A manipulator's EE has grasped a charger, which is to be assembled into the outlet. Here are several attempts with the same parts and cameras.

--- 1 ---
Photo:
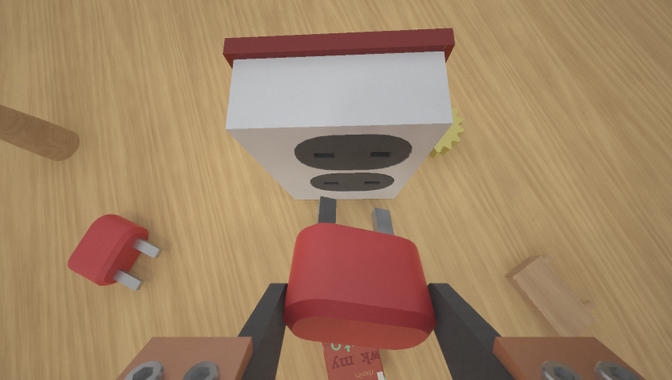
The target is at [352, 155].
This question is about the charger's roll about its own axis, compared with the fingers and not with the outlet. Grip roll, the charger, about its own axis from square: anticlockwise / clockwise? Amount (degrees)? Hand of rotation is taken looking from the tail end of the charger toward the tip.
clockwise, 15°
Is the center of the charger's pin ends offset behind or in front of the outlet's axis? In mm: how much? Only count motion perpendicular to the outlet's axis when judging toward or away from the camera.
behind, 6.2 mm
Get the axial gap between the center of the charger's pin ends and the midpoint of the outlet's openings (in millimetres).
18.8 mm

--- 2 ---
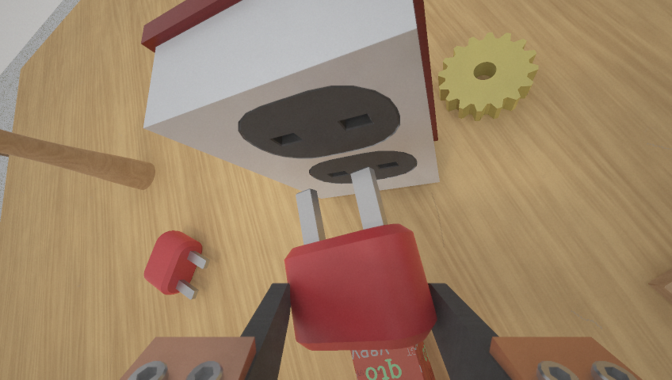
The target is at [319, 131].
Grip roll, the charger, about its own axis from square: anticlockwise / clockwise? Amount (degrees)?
anticlockwise, 31°
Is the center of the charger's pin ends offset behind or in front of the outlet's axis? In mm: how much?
behind, 14.0 mm
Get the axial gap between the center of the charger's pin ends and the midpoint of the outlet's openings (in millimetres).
10.8 mm

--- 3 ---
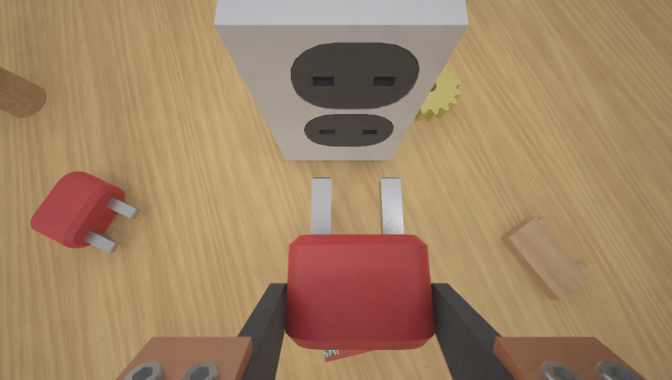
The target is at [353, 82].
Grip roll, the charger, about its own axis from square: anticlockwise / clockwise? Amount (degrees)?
0°
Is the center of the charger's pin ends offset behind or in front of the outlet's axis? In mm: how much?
0.0 mm
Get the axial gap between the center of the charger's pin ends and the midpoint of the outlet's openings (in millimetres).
36.3 mm

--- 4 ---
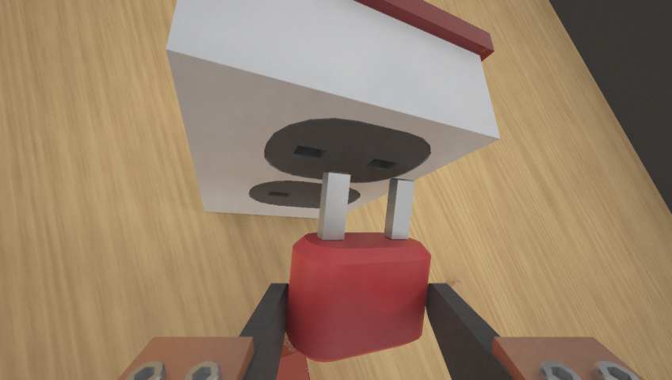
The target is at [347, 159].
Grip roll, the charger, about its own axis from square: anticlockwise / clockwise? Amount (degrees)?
clockwise, 24°
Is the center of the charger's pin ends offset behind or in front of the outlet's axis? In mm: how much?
behind, 4.0 mm
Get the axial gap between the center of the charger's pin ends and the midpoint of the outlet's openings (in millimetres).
3.7 mm

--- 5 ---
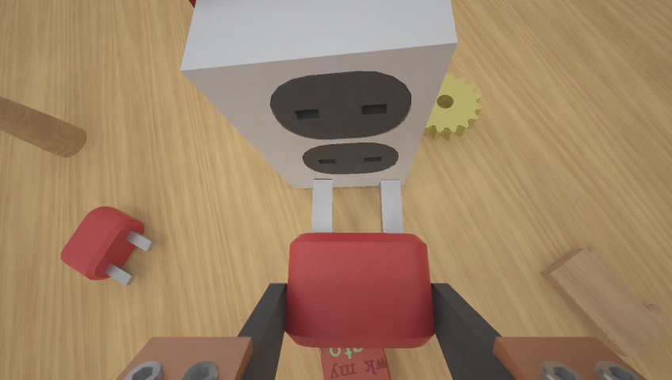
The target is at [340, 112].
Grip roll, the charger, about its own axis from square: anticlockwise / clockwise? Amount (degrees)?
0°
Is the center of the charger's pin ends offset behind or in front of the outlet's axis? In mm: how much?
behind, 7.9 mm
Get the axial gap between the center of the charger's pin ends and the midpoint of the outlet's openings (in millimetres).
20.9 mm

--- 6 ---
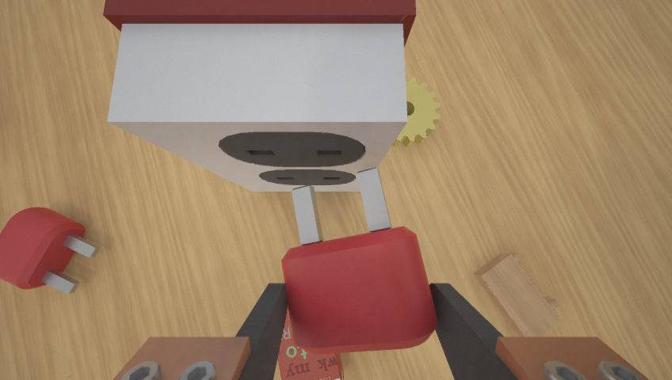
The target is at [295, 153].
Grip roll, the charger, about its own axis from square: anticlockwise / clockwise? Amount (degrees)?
anticlockwise, 18°
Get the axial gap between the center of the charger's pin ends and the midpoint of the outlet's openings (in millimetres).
8.5 mm

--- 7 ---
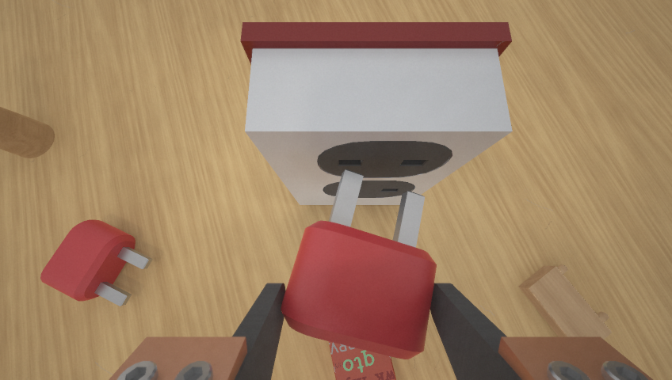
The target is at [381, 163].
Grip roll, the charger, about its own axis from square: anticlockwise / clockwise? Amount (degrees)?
clockwise, 13°
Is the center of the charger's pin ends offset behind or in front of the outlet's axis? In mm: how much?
in front, 2.2 mm
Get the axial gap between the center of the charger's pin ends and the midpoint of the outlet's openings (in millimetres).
8.1 mm

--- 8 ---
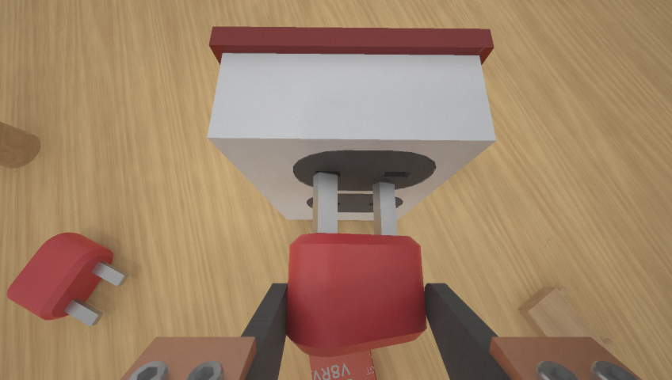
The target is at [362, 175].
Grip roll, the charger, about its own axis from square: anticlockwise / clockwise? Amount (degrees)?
clockwise, 27°
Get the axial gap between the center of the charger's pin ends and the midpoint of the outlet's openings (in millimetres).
1.3 mm
